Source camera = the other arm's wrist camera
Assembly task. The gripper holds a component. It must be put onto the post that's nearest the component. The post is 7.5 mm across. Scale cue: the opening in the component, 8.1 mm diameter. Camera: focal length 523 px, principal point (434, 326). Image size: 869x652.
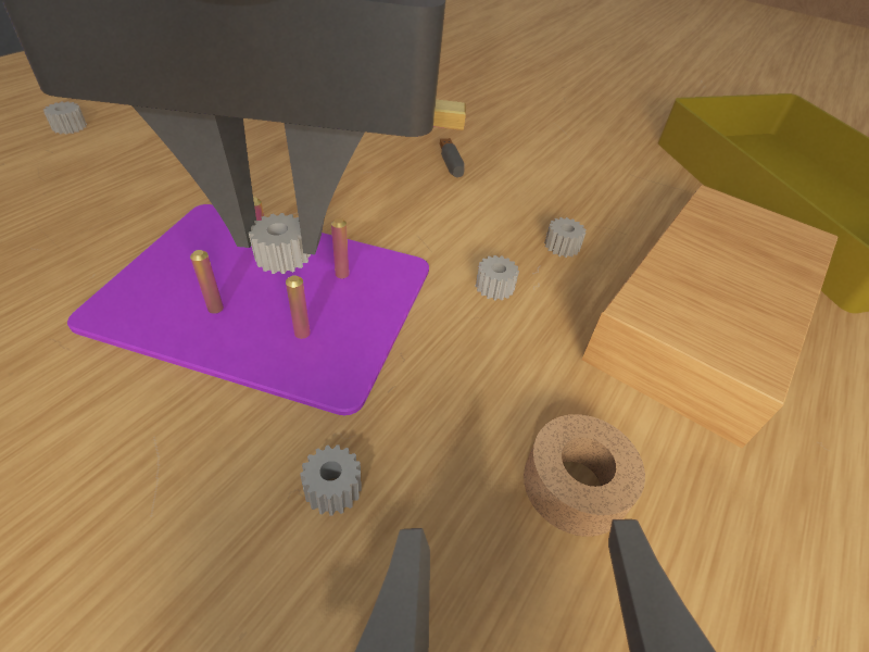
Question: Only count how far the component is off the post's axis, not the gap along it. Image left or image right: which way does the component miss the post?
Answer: Image left
